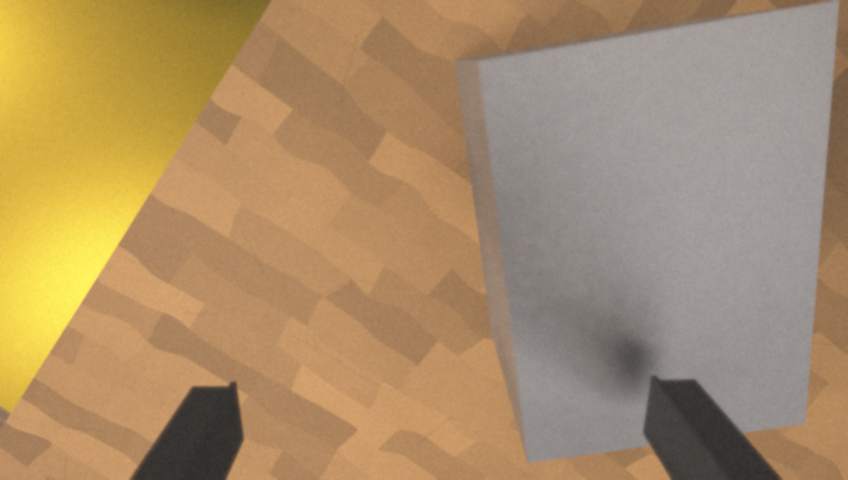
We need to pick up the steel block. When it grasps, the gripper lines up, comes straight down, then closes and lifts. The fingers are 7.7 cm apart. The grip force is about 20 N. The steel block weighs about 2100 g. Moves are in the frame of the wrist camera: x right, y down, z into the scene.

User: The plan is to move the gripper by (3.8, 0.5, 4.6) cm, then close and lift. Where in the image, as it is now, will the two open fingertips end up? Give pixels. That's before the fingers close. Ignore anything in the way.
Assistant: (437, 374) and (717, 370)

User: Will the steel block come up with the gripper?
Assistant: No

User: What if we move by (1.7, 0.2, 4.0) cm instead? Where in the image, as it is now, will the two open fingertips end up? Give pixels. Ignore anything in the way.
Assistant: (357, 370) and (648, 366)

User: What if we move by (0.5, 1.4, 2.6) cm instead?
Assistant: (297, 436) and (621, 431)

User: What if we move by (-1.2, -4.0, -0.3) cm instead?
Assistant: (171, 198) and (587, 194)

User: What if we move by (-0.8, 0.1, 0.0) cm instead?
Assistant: (197, 417) and (603, 411)
